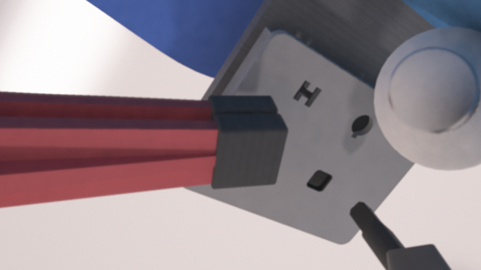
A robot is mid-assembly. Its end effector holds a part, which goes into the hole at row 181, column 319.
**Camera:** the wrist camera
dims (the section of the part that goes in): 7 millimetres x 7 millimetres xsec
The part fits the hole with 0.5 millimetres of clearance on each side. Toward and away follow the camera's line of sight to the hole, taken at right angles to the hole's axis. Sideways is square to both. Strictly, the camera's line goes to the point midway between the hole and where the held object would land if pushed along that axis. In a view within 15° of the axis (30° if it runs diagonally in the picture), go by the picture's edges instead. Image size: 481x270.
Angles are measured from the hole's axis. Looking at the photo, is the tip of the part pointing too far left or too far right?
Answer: It's pointing too far left.
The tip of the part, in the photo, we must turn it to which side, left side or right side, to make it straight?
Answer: right
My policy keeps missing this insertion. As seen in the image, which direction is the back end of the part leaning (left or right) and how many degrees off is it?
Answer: Right, 3 degrees
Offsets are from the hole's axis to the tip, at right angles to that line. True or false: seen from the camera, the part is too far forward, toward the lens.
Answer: False
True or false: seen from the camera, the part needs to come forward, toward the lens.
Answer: True
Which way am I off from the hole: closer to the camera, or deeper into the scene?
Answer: Deeper into the scene.
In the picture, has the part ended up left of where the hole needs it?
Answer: No
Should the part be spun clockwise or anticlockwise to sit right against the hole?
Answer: anticlockwise
